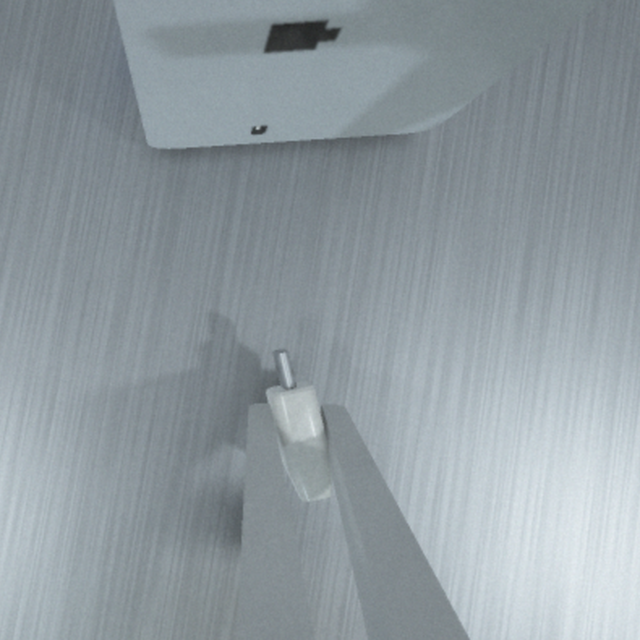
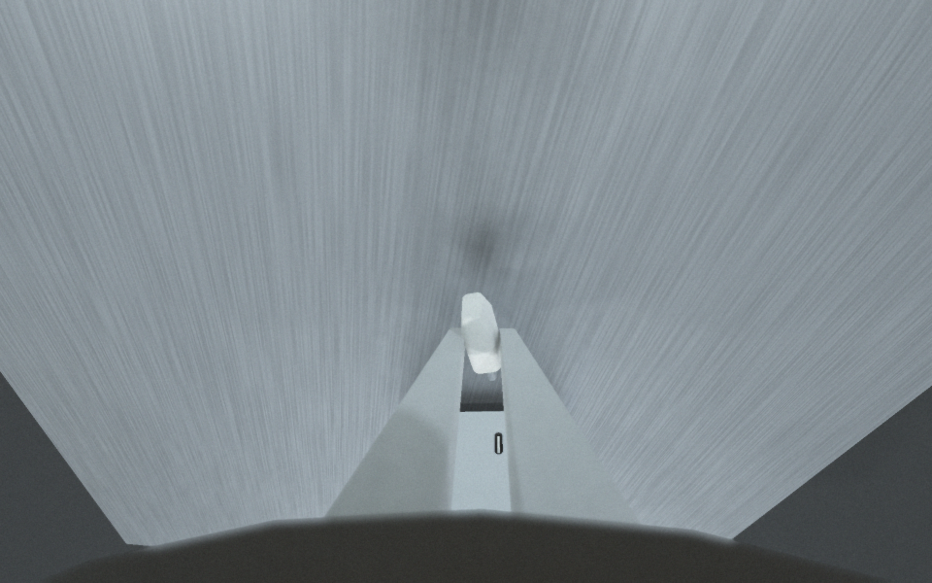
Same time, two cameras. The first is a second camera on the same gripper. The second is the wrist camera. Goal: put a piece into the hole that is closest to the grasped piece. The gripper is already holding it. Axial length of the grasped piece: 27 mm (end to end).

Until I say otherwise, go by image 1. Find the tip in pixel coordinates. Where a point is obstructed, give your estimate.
(280, 350)
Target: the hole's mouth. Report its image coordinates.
(258, 130)
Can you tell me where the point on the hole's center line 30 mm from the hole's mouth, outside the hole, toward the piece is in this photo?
(269, 280)
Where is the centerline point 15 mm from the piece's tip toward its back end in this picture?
(298, 429)
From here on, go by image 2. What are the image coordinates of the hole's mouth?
(498, 443)
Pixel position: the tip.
(492, 370)
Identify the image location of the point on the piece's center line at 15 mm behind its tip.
(481, 336)
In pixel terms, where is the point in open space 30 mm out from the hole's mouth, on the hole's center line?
(496, 392)
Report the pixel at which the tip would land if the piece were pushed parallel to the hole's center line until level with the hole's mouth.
(496, 448)
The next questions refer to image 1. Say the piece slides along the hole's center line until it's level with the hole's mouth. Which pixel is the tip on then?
(264, 127)
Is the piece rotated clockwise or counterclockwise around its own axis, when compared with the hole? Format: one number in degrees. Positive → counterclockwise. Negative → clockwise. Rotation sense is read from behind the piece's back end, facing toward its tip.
0
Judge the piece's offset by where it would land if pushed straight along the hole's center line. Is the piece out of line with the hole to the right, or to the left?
right
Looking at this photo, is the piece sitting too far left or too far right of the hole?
It's sitting too far right.
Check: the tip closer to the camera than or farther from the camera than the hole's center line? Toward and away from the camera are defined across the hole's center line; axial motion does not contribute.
closer
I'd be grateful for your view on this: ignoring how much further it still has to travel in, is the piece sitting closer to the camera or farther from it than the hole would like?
closer
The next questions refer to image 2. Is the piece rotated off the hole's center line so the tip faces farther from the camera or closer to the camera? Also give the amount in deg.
0 degrees
